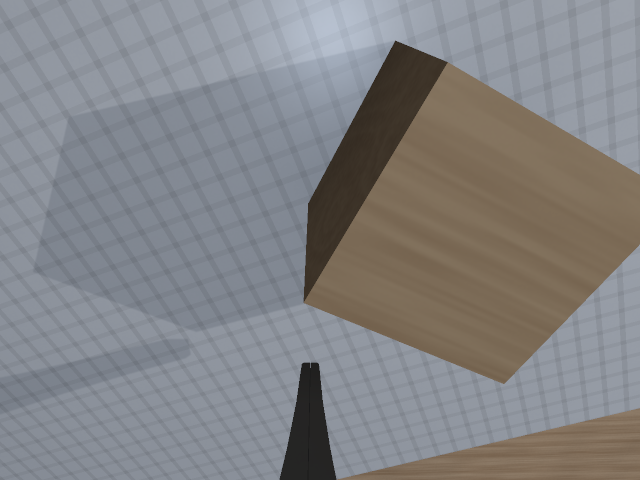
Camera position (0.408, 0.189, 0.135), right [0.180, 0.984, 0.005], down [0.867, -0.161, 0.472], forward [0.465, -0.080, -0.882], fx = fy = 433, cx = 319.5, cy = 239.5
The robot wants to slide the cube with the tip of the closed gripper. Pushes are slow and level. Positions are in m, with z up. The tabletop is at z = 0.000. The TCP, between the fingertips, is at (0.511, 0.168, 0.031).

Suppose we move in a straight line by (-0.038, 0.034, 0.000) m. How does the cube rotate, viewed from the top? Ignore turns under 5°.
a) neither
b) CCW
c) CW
a

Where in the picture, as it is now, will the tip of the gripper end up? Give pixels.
(403, 256)

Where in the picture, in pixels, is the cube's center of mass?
(446, 202)
